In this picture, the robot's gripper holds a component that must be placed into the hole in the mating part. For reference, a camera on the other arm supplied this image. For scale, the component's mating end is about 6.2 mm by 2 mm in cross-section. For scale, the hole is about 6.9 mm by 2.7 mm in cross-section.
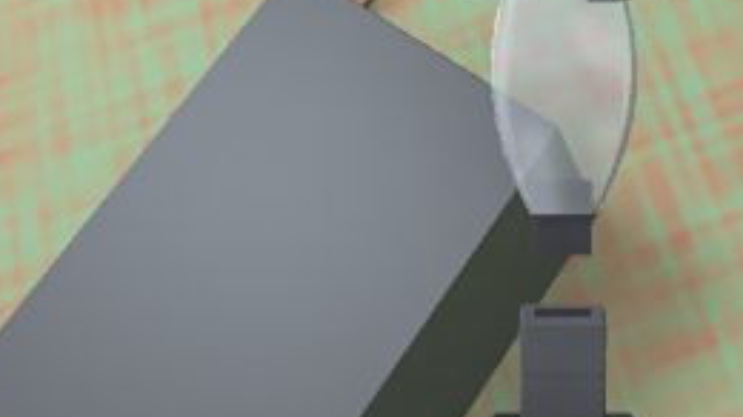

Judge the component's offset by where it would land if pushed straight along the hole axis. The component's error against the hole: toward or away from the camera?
Toward
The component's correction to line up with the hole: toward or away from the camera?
Away
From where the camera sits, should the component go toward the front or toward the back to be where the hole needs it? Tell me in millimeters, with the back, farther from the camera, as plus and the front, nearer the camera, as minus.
+8.8 mm
